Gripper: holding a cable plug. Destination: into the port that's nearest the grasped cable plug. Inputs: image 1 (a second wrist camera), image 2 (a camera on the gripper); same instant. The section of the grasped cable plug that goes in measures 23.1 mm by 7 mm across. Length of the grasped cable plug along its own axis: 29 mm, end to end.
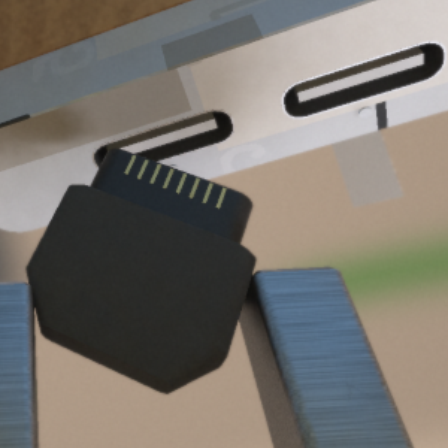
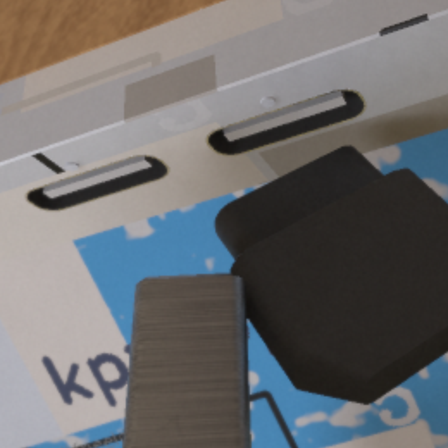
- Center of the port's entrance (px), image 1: (162, 143)
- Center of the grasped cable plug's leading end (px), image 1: (177, 181)
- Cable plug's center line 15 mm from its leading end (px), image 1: (142, 265)
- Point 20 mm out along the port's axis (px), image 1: (182, 239)
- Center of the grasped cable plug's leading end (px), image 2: (287, 190)
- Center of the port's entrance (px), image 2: (284, 124)
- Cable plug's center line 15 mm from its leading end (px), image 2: (353, 264)
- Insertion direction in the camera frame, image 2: [-0.10, -0.80, 0.59]
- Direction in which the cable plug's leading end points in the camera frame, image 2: [-0.53, -0.53, 0.66]
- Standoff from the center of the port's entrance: 10.0 mm
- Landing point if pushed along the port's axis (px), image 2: (280, 130)
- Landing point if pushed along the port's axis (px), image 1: (167, 137)

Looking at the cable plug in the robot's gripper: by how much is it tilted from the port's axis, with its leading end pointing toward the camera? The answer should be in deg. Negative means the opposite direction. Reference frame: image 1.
6

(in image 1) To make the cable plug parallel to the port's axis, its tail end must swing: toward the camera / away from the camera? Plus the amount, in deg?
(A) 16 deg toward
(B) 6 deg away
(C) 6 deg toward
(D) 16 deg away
C

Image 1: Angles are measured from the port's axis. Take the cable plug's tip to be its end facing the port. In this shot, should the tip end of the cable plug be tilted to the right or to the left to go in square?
It should be tilted to the left.

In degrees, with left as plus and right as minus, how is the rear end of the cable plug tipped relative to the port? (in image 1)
+29°

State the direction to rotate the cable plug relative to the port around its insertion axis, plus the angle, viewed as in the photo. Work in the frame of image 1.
counterclockwise, 24°

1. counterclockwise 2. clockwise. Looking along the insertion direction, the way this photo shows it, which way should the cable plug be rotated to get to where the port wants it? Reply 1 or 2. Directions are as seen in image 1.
1
